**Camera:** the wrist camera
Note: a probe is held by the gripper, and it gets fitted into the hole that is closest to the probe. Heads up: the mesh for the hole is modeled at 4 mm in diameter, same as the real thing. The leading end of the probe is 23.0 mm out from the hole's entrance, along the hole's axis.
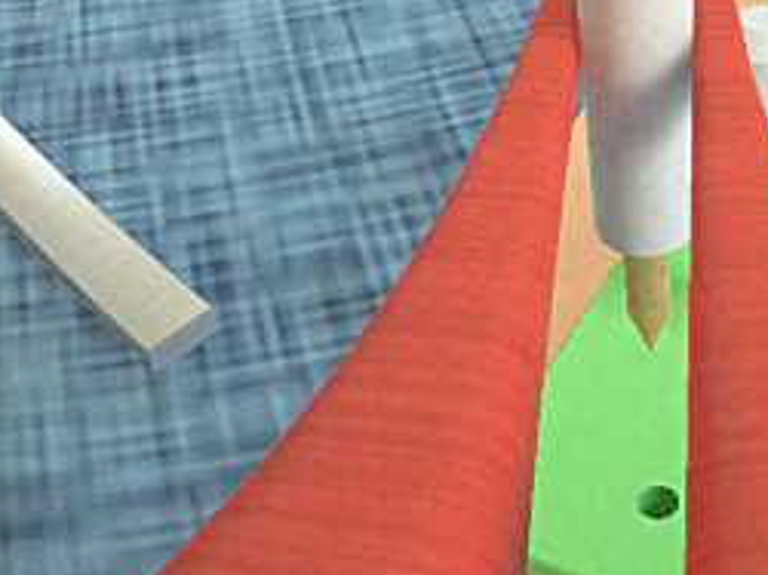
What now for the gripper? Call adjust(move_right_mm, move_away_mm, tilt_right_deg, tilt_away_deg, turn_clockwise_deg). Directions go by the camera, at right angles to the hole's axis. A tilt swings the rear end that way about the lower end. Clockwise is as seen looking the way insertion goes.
adjust(-0.2, -3.0, 0, -2, 0)
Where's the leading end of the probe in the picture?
[650, 347]
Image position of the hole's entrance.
[657, 502]
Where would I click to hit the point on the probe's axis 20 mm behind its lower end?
[643, 187]
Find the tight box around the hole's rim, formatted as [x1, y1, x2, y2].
[636, 485, 679, 519]
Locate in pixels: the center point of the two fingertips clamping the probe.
[639, 0]
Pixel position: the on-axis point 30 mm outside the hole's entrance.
[648, 325]
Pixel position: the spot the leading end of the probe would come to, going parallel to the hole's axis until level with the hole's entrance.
[658, 477]
